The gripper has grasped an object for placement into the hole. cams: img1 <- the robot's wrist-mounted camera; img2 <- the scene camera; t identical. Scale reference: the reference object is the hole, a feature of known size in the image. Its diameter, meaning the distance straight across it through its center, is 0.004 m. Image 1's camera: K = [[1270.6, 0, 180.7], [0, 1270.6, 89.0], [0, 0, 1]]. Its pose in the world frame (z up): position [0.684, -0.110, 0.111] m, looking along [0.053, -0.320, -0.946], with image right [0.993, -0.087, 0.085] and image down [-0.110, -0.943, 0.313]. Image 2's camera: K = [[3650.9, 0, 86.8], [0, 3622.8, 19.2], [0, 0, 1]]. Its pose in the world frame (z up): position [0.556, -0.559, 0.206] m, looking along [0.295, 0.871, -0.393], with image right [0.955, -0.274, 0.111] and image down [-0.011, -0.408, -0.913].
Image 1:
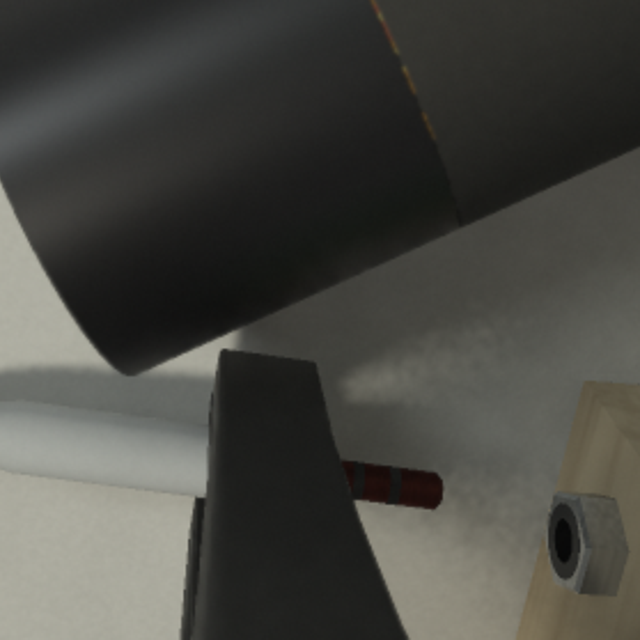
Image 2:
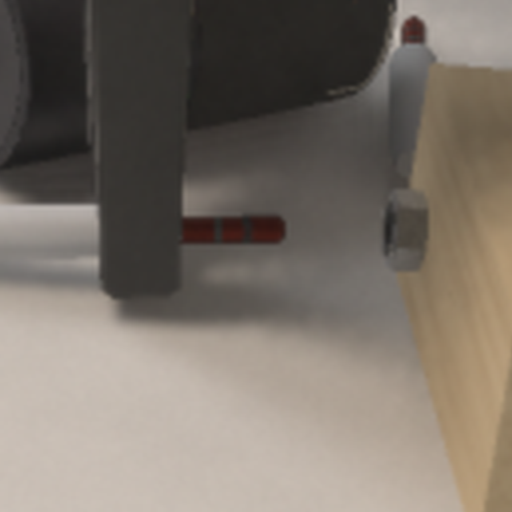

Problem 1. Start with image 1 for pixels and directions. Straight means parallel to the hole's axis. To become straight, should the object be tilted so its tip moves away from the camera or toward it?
It should be tilted so its tip moves away from the camera.

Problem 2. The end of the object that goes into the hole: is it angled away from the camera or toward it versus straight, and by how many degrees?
Toward the camera, 4°

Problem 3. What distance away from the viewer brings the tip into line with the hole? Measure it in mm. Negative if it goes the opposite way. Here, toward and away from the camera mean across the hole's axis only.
-0.4

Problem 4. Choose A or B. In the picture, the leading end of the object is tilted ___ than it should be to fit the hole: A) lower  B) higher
A

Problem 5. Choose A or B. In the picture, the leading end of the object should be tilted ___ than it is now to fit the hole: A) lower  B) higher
B
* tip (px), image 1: [439, 491]
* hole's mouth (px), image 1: [563, 540]
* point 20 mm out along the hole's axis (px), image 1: [361, 528]
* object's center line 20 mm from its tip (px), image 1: [233, 464]
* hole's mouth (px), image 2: [388, 229]
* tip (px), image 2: [284, 229]
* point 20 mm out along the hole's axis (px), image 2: [225, 216]
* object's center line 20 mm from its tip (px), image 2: [120, 231]
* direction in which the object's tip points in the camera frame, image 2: [1.00, -0.01, 0.05]
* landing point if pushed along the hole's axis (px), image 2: [382, 236]
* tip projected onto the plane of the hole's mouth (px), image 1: [560, 499]

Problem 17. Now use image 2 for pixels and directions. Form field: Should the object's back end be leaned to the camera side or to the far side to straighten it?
The back end should be leaned 3° to the camera side.
